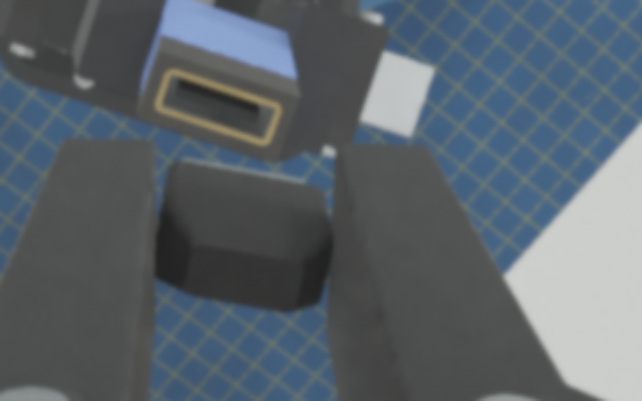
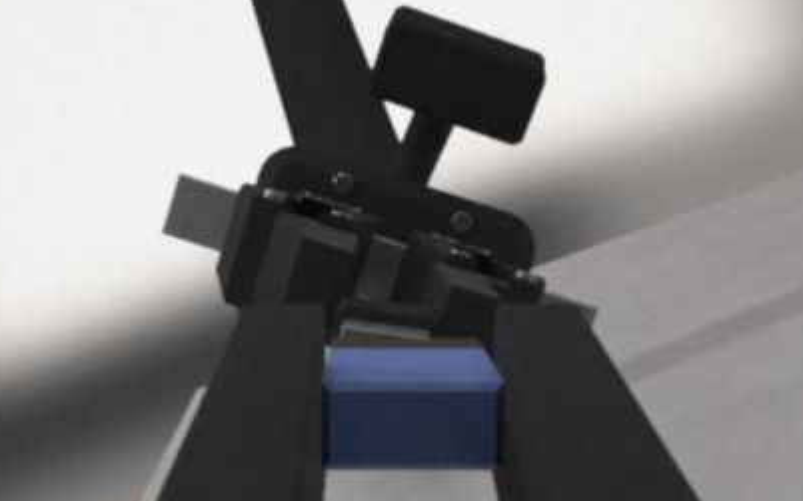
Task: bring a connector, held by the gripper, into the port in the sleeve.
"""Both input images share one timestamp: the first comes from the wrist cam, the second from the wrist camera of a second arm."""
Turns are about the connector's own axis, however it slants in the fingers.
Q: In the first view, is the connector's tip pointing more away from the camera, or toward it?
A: away
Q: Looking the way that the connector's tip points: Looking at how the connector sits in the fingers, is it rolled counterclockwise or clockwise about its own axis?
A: clockwise
